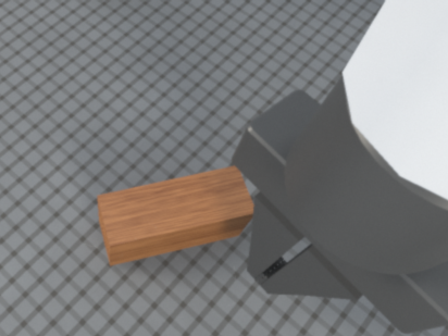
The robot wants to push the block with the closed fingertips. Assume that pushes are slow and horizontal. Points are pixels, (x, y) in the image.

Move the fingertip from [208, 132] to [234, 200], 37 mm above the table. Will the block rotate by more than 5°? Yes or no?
Yes
